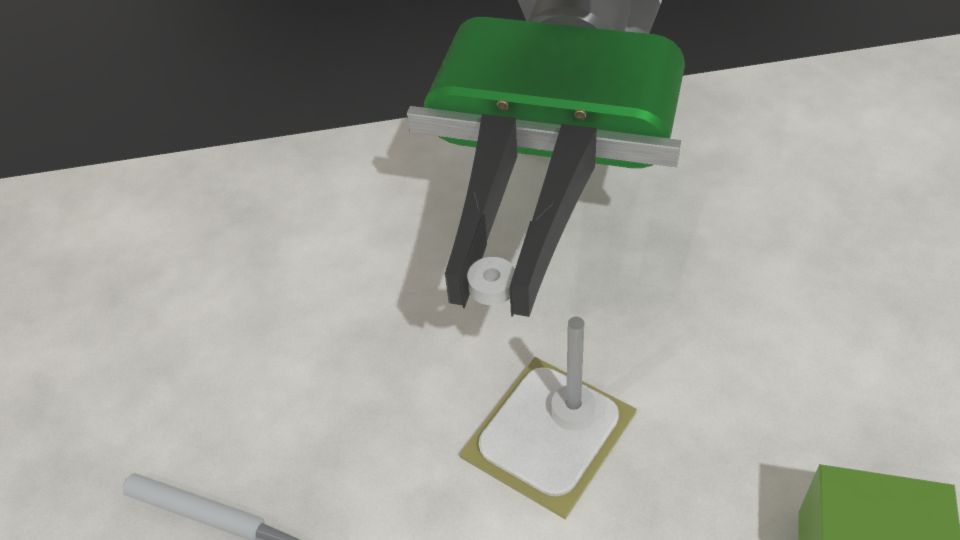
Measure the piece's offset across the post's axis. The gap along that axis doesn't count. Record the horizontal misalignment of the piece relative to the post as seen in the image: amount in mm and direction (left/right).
31.2 mm left
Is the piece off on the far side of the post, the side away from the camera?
Yes
